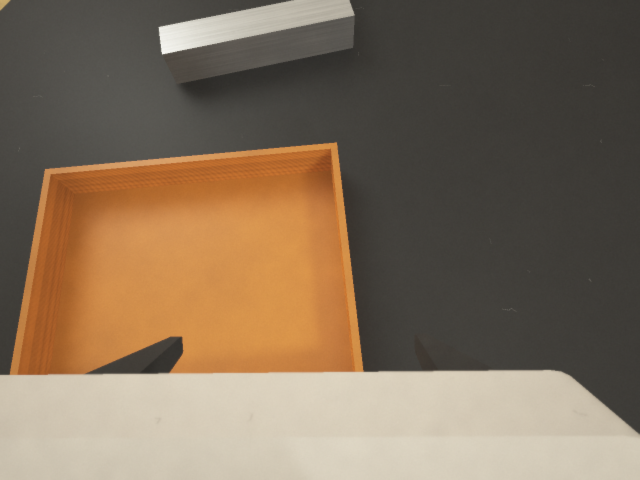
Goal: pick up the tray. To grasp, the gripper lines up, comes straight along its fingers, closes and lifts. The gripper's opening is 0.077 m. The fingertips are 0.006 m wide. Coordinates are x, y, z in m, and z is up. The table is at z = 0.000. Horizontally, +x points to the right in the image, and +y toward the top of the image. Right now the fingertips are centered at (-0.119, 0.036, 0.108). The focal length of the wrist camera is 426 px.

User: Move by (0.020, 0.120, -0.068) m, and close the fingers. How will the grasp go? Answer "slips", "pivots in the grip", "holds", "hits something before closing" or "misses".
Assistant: misses

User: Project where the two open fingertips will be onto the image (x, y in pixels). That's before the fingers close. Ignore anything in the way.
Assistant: (279, 149) and (411, 146)
